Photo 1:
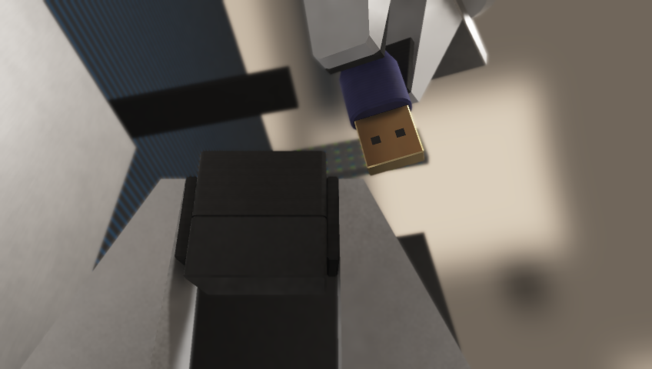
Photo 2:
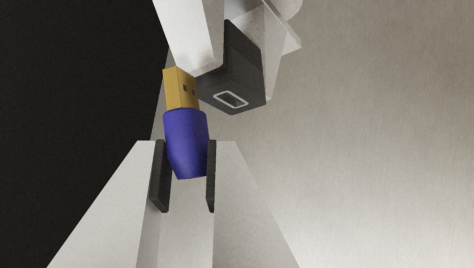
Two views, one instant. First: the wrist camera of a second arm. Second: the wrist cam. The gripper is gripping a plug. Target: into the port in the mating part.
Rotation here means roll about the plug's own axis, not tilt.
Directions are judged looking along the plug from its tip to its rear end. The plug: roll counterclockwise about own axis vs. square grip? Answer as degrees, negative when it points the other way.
-19
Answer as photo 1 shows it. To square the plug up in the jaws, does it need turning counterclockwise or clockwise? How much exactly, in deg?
19° counterclockwise
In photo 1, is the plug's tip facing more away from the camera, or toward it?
toward
